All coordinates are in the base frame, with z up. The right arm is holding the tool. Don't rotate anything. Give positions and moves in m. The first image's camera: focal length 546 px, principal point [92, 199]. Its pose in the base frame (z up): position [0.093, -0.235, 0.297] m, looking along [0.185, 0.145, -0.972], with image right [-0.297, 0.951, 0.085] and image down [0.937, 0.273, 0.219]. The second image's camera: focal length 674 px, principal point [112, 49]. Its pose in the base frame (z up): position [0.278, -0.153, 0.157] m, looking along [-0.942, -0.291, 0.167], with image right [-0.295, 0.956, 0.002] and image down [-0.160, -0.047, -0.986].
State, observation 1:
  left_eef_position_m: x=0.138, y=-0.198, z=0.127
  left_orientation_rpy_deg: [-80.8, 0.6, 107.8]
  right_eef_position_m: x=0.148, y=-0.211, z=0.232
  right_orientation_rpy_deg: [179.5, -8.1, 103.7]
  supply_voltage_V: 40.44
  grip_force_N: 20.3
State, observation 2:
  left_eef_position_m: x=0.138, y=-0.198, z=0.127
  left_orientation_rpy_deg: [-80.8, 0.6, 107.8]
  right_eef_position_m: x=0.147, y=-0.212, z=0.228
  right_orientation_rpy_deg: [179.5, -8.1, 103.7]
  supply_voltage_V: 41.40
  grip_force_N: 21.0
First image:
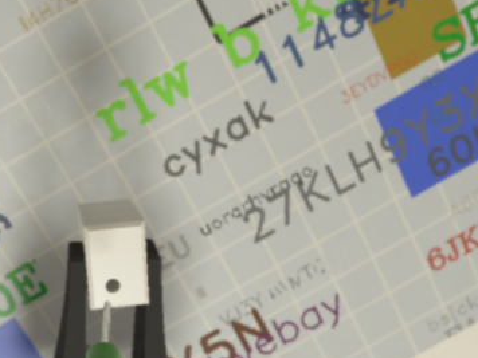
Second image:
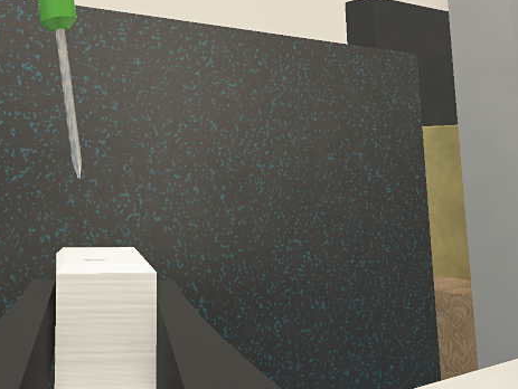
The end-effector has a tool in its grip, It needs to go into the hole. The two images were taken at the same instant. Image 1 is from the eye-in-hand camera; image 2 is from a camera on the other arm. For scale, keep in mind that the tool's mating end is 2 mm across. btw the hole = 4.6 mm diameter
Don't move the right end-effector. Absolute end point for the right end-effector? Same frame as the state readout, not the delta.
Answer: x=0.147, y=-0.212, z=0.228
